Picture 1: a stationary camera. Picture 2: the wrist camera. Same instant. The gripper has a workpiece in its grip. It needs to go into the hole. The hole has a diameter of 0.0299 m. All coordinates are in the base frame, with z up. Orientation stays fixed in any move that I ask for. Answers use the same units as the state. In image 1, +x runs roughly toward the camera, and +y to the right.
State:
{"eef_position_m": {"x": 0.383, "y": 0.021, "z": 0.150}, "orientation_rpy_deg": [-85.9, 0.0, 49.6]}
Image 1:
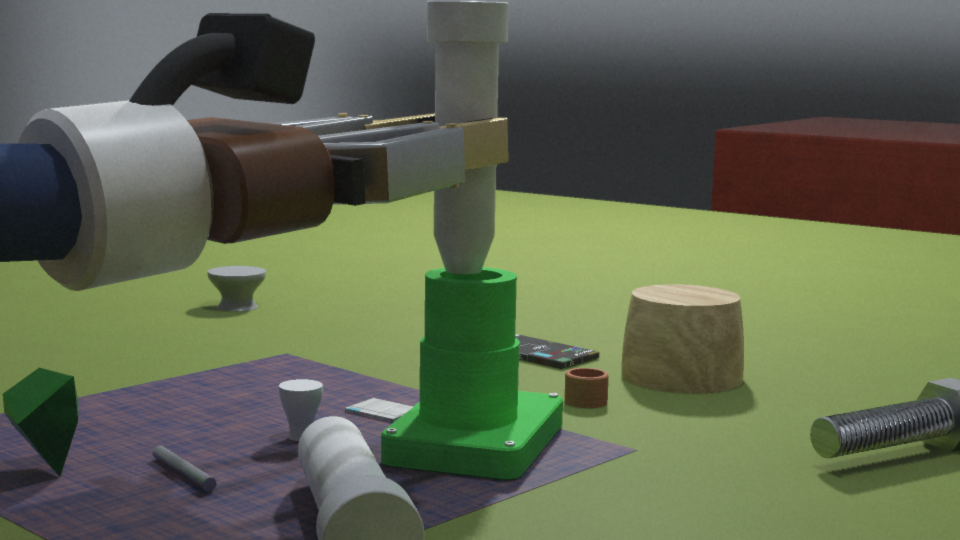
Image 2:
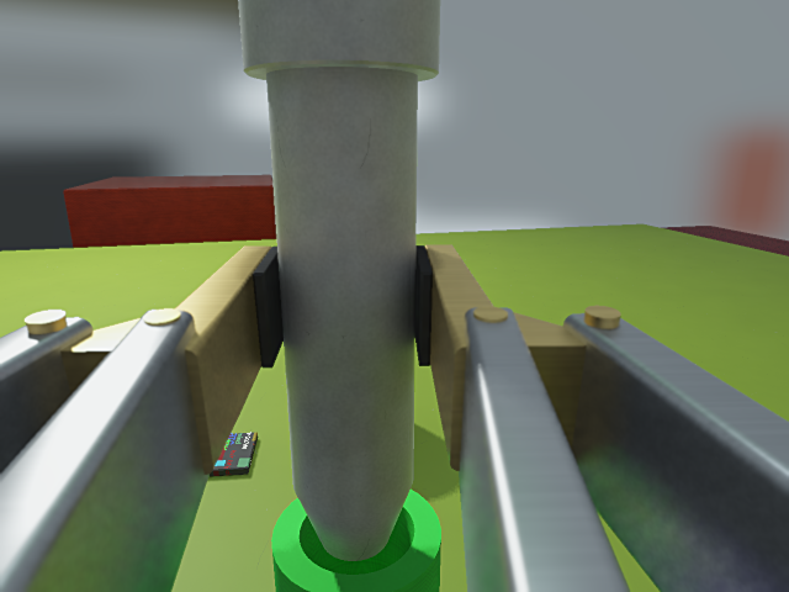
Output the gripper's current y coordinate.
0.021
